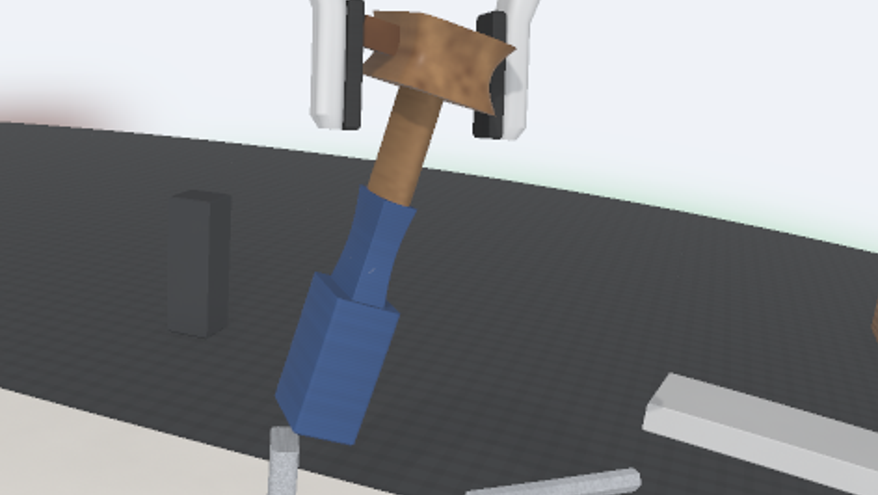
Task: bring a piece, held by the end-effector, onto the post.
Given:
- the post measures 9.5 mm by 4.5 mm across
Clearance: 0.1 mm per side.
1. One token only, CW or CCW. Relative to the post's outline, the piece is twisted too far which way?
CCW

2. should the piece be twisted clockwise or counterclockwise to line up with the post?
clockwise

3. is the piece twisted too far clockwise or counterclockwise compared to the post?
counterclockwise

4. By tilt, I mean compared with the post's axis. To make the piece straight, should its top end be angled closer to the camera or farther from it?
It should be angled closer to the camera.

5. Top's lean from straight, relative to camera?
5° away from the camera.

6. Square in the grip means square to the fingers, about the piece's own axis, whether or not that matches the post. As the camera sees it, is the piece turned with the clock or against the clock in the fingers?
against

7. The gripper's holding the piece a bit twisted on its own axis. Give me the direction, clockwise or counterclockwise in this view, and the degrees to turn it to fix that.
Clockwise, 4°

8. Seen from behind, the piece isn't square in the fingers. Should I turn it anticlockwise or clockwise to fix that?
clockwise

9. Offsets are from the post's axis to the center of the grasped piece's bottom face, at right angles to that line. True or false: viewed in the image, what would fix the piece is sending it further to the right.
False

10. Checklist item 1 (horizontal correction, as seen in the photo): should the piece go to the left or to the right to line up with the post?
Left

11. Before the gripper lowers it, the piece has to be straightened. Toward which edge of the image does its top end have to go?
Left

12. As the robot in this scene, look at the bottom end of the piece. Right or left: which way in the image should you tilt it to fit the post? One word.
right

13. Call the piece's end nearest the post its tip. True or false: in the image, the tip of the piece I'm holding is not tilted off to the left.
False
